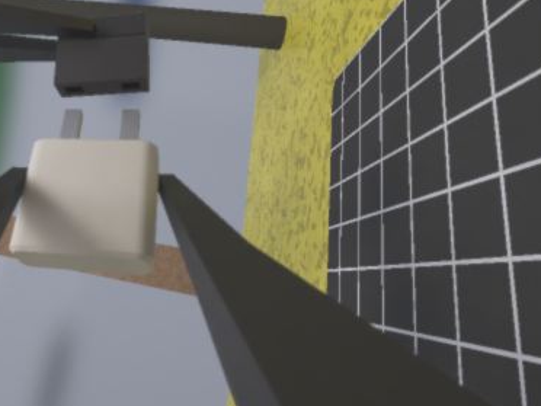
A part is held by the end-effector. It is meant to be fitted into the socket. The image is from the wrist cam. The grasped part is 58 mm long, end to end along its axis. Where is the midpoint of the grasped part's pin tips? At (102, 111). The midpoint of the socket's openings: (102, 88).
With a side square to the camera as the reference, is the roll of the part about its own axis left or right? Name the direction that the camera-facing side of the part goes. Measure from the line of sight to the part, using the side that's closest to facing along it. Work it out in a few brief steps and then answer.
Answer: Across its tip, its midline runs from (66, 111) to (140, 111)
Square to the camera, that would run from (65, 106) to (139, 116)
So it's rolled about 13° left
Final answer: Left
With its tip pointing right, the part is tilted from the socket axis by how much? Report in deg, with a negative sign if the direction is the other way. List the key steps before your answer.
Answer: Tip at (102, 111)
50 mm back along its center line: (84, 238)
If it were straight, that would be at (97, 246)
The difference has a component of 13.0 px left
At about 3.09 px/mm, that's 13.0 / 3.09 = 4.2 mm
Its tail end leans asin(4.2 / 50) = 5° that way, so its tip points right
Final answer: 5
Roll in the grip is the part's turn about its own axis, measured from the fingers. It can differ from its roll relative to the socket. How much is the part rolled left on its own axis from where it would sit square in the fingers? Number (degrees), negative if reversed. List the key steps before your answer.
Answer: Across its tip, its midline runs from (66, 111) to (140, 111)
Square in the fingers, that would run from (65, 107) to (139, 115)
So it's rolled about 11° left
Final answer: 11
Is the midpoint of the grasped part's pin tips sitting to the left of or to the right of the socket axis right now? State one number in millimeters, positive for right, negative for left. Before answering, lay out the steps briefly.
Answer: Tip at (102, 111), socket at (102, 88)
Gap along the axis ≈ 8.0 mm
Pushed straight in, it lands at (103, 92)
Its miss has a component of 1.7 px right
Scale that way ≈ 2.61 px/mm
Offset = 1.7 / 2.61 = 0.7 mm
Final answer: 0.7
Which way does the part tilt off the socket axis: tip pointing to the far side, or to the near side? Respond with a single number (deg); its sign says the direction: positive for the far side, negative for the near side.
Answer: 11
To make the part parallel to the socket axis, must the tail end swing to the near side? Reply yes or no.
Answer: No
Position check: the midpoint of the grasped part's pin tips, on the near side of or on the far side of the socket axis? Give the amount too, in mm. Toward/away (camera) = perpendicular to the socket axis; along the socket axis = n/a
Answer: Far side, 3.6 mm
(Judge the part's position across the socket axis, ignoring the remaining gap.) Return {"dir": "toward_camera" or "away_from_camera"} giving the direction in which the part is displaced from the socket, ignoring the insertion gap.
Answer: {"dir": "away_from_camera"}
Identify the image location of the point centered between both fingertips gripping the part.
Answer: (93, 175)
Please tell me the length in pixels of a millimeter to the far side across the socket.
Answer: 1.3
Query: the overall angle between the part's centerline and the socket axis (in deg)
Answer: 12 degrees
